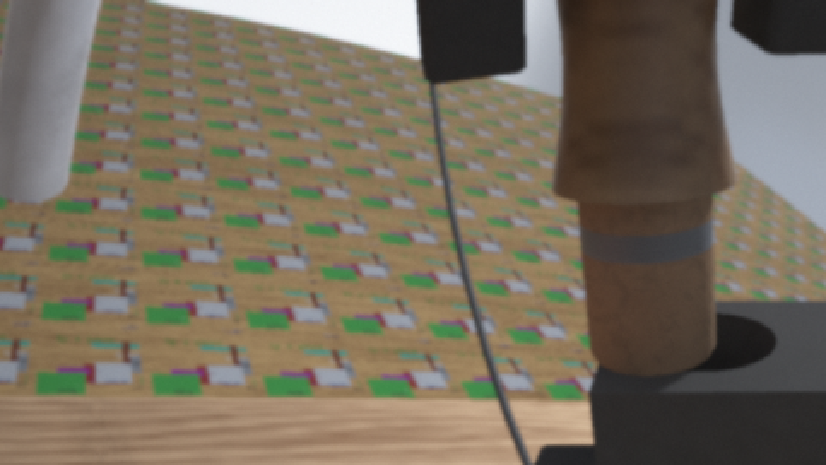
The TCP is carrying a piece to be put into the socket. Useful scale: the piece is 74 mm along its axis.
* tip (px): [653, 348]
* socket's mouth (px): [706, 340]
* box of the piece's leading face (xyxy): [593, 324, 712, 375]
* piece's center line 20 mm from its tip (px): [645, 192]
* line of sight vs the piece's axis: 65°
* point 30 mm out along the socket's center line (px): [701, 104]
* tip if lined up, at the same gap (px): [706, 339]
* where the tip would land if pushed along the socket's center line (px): [653, 349]

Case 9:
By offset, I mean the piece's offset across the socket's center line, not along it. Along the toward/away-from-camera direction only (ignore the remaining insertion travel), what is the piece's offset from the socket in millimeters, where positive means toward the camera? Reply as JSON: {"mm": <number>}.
{"mm": 2.2}

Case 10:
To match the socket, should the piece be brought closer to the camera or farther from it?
Farther

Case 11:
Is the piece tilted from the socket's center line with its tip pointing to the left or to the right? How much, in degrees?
0°

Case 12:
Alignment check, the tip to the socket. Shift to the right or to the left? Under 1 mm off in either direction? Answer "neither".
right

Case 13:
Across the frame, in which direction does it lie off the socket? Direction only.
left
